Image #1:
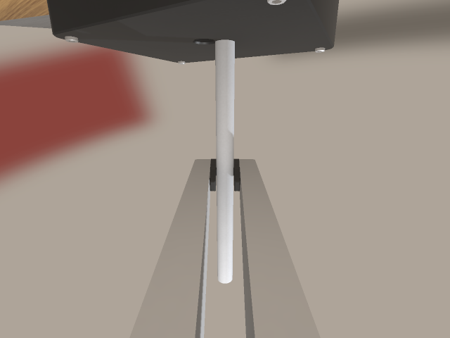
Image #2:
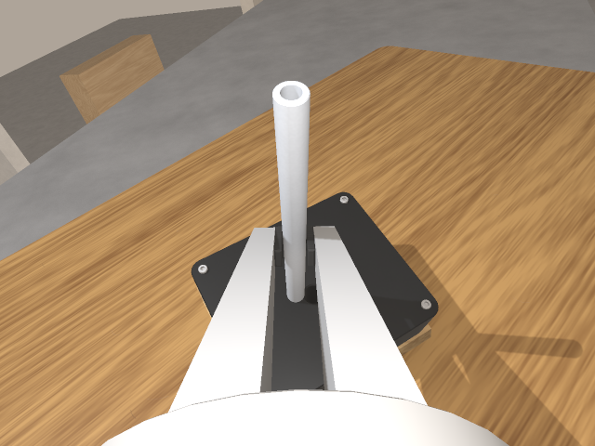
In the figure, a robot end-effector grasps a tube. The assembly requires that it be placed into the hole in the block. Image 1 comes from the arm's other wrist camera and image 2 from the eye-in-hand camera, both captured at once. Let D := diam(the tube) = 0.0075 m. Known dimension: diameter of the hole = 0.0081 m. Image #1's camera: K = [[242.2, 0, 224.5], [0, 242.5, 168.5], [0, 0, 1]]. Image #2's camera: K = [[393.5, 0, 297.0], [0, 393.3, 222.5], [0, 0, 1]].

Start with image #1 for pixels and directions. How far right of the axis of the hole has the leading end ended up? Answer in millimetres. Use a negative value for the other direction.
7.8
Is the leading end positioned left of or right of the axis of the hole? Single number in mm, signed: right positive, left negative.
7.8
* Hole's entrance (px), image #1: [204, 41]
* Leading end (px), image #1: [225, 42]
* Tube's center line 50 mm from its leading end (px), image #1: [225, 168]
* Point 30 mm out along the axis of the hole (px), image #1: [206, 121]
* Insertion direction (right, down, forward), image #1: [0.00, -0.96, -0.27]
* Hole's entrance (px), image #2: [313, 293]
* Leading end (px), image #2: [295, 293]
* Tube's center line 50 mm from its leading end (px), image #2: [294, 235]
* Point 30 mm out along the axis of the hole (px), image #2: [316, 263]
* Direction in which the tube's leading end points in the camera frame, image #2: [0.00, 0.53, 0.85]
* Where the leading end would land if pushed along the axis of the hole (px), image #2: [295, 294]
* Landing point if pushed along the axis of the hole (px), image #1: [225, 41]
